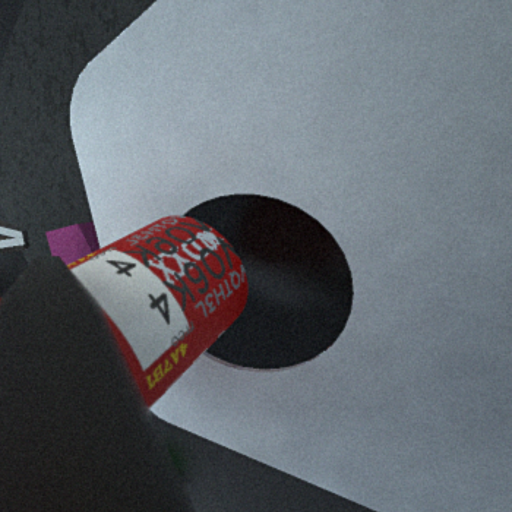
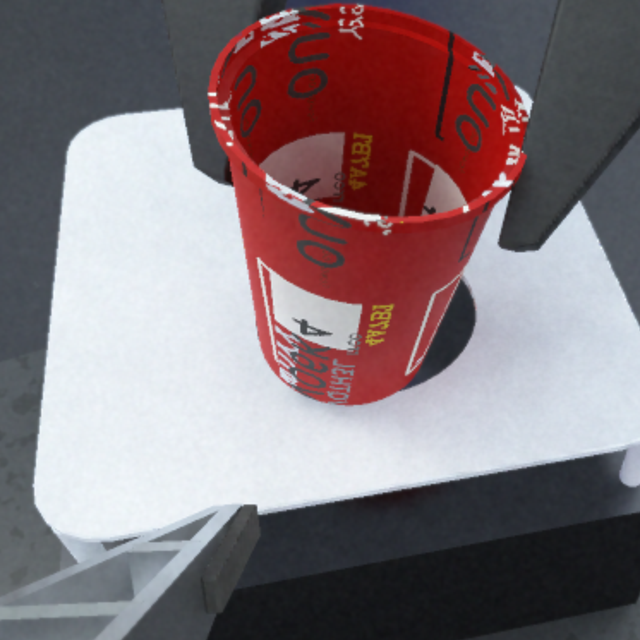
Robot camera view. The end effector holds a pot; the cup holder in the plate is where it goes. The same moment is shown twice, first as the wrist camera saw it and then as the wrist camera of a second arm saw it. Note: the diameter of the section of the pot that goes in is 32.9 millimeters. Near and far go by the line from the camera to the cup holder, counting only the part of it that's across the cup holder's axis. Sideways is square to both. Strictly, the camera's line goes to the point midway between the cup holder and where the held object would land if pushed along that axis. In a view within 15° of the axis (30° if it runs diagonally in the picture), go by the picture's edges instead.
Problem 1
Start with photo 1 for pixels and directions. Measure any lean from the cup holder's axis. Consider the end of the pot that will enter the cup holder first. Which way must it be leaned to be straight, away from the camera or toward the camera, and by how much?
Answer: Away from the camera, 10.8°
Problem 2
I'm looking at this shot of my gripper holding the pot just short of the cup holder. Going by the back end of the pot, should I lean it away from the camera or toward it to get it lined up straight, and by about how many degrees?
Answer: Toward the camera, 10.8°
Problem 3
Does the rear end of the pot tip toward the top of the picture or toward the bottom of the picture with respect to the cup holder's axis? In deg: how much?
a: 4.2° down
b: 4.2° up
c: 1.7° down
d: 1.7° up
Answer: a
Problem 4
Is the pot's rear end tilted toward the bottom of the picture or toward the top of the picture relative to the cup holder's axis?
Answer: Down
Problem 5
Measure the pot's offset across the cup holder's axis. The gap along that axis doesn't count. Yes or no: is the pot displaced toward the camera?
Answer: No
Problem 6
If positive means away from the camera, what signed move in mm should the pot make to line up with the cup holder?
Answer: -5.2 mm
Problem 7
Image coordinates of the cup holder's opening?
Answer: (230, 291)
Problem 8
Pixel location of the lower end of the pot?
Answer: (185, 275)
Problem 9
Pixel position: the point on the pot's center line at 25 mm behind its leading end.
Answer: (116, 326)
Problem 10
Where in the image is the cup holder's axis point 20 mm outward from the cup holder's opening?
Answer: (182, 324)
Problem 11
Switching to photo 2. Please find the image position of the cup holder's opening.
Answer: (366, 309)
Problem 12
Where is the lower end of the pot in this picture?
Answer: (344, 334)
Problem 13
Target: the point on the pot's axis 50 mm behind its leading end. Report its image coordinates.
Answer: (371, 136)
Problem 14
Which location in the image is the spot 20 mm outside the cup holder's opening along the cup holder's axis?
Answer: (359, 236)
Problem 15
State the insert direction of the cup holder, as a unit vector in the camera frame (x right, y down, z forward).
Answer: [-0.03, 0.60, 0.80]
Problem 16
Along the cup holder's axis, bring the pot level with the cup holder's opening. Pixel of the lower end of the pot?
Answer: (345, 346)
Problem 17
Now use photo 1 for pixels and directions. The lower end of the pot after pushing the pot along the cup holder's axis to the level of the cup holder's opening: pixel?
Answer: (193, 270)
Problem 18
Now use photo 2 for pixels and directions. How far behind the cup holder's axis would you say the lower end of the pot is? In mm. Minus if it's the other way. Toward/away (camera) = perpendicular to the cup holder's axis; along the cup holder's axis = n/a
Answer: -9.6
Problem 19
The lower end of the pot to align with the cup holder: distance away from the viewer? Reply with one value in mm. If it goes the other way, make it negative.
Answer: 9.6
